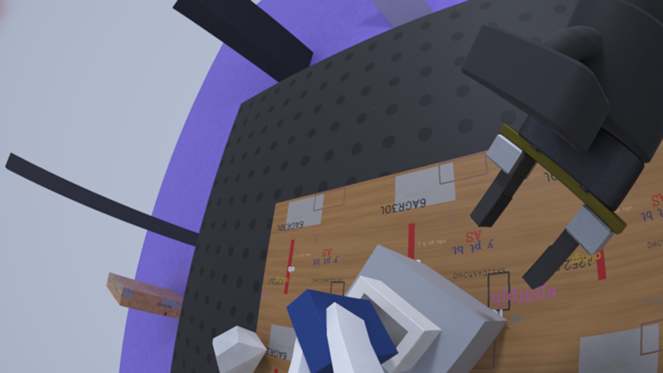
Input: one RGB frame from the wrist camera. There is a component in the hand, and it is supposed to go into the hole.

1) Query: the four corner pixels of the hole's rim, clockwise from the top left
[364, 292], [408, 331], [388, 357], [347, 316]
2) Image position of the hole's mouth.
[376, 324]
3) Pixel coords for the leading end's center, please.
[373, 333]
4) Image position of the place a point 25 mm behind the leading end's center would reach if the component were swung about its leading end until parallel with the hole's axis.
[347, 333]
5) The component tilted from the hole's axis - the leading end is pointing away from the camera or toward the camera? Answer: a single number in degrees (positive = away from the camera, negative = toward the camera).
0
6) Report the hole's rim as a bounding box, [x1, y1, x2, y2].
[347, 292, 408, 357]
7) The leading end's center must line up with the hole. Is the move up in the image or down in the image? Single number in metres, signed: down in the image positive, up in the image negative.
-0.0058
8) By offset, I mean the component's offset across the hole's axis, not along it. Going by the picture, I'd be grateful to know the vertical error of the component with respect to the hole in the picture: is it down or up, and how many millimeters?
Down, 5.8 mm
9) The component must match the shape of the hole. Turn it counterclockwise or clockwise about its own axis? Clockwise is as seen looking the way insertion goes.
counterclockwise
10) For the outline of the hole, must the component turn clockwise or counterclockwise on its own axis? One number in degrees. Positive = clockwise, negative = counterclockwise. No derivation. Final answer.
-18
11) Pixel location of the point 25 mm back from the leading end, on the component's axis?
[347, 333]
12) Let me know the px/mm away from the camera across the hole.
1.3
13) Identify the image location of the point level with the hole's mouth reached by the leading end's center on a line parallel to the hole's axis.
[383, 333]
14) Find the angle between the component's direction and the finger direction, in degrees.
61
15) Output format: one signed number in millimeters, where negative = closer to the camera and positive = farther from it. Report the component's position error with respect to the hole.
-5.9
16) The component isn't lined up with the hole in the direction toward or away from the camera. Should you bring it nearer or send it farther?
Farther
